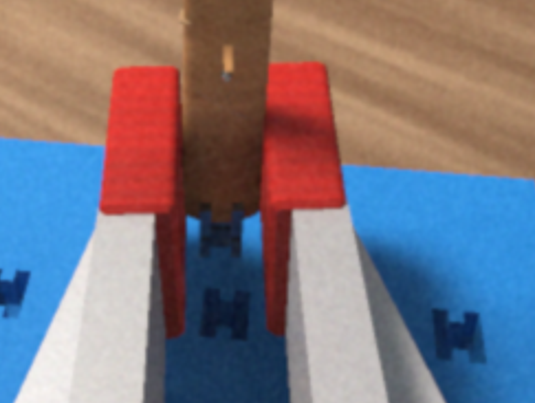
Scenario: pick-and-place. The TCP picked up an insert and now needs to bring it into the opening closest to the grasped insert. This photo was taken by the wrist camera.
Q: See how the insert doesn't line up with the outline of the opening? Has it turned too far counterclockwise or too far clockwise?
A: counterclockwise
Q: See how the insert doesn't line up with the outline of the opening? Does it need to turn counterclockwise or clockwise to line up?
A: clockwise
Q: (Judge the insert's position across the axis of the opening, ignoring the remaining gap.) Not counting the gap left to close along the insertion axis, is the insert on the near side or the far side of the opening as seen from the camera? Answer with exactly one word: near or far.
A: far
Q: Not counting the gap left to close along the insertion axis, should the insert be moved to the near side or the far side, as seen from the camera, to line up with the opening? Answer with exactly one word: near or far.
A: near
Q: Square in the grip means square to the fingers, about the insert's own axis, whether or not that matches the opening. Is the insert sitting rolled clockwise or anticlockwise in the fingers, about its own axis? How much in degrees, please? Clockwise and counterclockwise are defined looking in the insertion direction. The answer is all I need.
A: 0°
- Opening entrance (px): [225, 313]
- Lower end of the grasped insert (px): [219, 238]
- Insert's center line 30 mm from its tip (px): [227, 28]
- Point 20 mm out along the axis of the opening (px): [222, 194]
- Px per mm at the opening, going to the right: 10.0
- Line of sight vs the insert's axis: 31°
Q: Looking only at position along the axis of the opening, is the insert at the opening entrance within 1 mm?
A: No
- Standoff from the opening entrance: 7 mm
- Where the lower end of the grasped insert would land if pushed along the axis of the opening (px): [220, 274]
